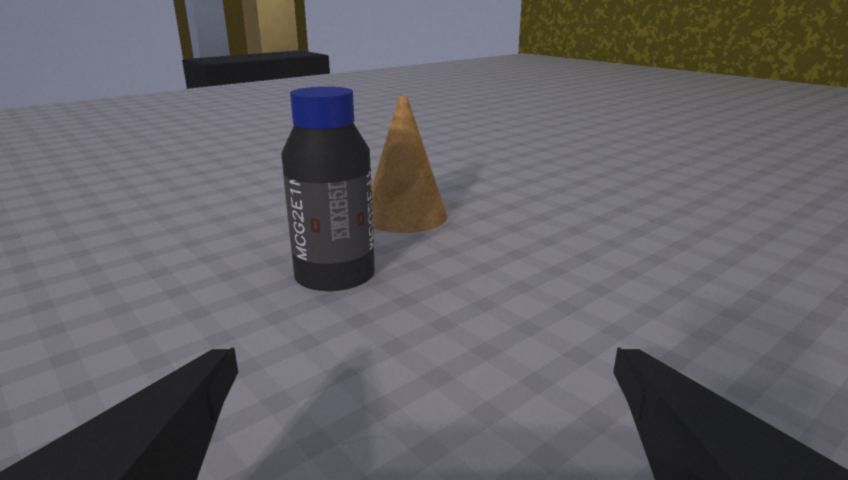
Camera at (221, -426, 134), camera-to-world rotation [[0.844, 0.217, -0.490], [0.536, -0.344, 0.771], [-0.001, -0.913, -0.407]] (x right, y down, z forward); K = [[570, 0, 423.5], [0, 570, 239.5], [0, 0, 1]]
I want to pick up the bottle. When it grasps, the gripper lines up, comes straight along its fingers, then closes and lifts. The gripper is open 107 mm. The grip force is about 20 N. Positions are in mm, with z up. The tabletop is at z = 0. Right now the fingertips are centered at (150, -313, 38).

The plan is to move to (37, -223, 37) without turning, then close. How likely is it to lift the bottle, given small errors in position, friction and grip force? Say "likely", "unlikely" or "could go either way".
likely

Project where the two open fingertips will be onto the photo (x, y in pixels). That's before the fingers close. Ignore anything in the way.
(224, 197) and (437, 197)

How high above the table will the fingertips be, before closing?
37 mm

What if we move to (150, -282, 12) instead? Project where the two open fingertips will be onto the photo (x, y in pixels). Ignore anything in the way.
(319, 374) and (630, 374)

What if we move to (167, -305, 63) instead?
(292, 284) and (702, 284)

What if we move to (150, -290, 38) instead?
(296, 321) and (635, 321)

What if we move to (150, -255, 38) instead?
(363, 278) and (659, 278)

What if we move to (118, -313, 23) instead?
(174, 365) and (506, 365)

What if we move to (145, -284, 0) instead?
(306, 401) and (609, 401)

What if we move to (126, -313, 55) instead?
(172, 283) and (539, 283)

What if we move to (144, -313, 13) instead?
(233, 419) and (583, 419)
